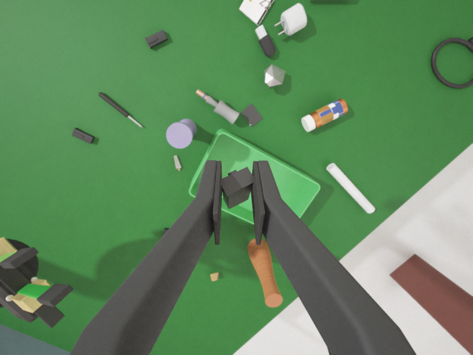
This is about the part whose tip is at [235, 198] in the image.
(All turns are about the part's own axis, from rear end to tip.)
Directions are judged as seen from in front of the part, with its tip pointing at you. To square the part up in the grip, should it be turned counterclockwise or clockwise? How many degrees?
28° counterclockwise

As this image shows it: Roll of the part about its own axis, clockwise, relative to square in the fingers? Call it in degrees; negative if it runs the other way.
-28

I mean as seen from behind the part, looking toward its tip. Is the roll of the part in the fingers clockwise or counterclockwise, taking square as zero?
counterclockwise
